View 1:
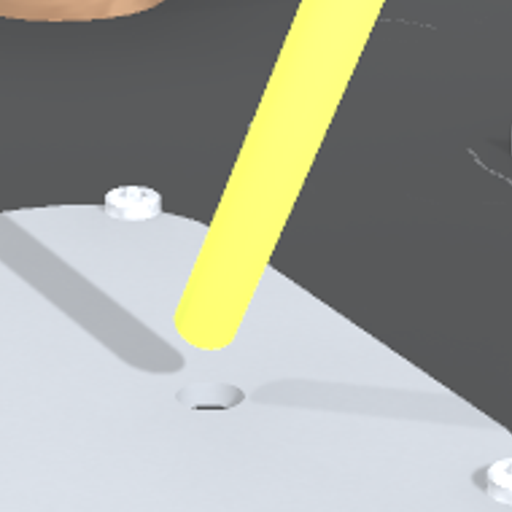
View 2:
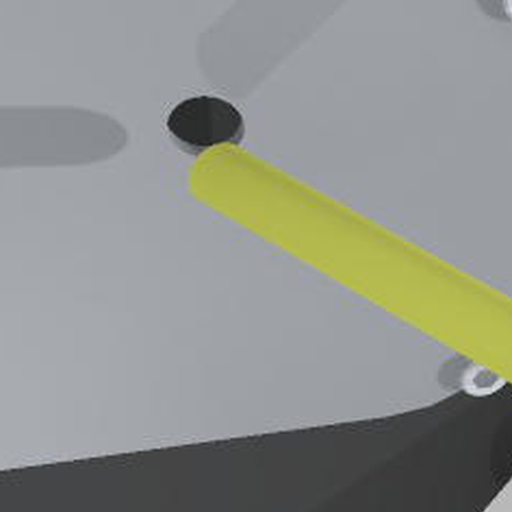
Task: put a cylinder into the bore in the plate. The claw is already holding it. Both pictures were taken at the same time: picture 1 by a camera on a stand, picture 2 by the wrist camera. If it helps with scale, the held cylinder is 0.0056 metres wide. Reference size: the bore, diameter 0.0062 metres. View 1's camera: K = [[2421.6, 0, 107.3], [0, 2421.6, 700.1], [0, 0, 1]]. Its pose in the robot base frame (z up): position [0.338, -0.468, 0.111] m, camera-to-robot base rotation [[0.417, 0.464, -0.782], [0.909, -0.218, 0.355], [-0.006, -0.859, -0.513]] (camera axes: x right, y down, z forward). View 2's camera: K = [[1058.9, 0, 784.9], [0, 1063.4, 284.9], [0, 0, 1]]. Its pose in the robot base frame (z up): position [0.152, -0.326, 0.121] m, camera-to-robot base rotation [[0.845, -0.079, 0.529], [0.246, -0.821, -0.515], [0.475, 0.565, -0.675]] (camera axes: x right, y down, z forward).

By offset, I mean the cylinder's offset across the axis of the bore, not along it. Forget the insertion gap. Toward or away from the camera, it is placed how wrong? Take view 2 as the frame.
Too far away from the camera
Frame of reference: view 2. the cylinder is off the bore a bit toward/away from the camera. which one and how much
away, 1 mm
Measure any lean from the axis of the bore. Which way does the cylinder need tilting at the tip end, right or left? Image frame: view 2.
Right
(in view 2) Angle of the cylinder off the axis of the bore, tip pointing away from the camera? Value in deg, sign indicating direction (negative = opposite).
-4.5
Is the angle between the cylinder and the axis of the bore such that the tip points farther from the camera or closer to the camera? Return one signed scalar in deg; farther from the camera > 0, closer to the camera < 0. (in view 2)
-4.5
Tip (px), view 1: (205, 323)
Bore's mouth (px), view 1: (210, 395)
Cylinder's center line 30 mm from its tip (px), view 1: (306, 85)
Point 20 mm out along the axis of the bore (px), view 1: (213, 179)
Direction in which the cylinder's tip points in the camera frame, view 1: [-0.23, 0.48, 0.85]
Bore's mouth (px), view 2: (206, 127)
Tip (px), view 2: (217, 173)
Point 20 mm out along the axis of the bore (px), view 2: (233, 247)
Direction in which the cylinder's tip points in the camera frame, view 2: [-0.85, -0.43, 0.30]
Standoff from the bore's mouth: 7 mm
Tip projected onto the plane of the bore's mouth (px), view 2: (208, 134)
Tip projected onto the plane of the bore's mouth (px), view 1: (203, 398)
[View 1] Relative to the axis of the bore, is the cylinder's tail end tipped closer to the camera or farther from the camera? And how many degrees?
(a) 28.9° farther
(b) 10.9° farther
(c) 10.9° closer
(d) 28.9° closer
d
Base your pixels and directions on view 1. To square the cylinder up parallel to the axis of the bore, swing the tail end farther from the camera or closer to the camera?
Farther
